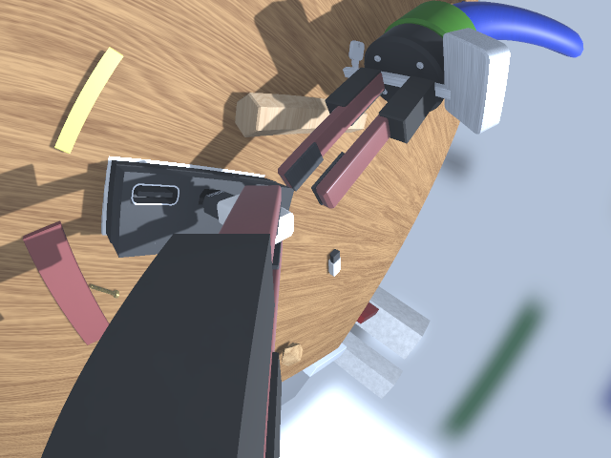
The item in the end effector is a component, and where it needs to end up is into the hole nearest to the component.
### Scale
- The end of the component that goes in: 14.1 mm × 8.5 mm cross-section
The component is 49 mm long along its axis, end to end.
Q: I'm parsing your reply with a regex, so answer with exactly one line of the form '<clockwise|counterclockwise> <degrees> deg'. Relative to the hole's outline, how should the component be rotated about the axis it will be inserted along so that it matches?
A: clockwise 19.4 deg

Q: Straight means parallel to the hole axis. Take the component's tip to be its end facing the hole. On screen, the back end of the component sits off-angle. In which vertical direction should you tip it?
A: Down

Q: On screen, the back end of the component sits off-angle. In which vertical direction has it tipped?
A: Up

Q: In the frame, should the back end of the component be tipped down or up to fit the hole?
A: down
